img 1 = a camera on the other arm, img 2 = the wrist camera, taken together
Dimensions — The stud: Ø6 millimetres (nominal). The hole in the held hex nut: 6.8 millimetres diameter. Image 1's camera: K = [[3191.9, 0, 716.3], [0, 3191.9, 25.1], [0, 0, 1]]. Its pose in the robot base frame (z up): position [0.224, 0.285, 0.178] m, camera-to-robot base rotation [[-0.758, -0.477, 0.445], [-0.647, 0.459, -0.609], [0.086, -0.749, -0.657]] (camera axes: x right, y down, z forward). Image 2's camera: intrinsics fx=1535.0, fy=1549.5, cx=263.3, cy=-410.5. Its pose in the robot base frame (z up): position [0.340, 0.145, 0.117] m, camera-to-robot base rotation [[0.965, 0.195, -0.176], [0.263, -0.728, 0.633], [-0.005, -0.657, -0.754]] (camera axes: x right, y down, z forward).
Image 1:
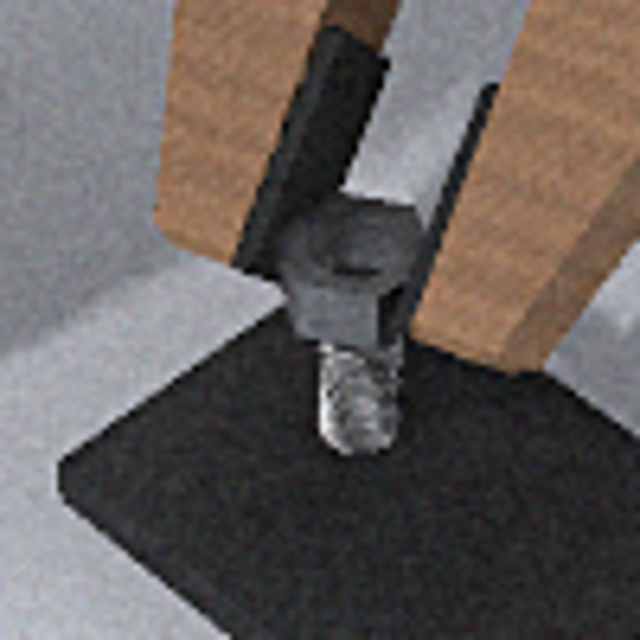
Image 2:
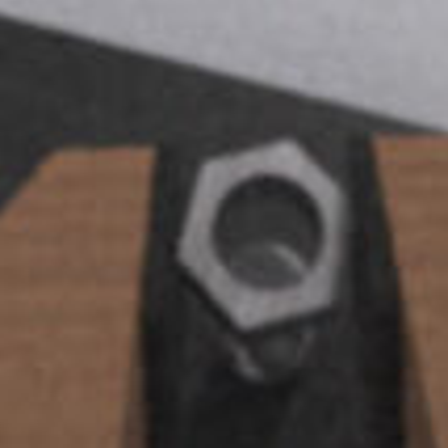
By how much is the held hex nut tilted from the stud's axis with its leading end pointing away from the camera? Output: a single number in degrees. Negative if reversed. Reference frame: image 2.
3

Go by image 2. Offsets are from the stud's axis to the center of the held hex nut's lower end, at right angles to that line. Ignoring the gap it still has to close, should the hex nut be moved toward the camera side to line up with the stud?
Yes

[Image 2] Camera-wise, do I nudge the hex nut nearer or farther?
nearer
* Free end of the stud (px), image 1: (361, 328)
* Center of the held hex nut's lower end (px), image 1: (356, 299)
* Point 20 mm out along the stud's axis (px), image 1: (365, 118)
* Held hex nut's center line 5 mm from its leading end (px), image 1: (357, 245)
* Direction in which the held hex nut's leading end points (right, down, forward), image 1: [-0.08, 0.78, 0.62]
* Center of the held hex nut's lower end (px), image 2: (266, 255)
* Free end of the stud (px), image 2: (267, 289)
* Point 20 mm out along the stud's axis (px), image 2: (266, 171)
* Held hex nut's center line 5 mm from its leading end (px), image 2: (268, 231)
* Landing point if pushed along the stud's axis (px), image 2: (266, 275)
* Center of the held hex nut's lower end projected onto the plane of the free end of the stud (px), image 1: (355, 336)
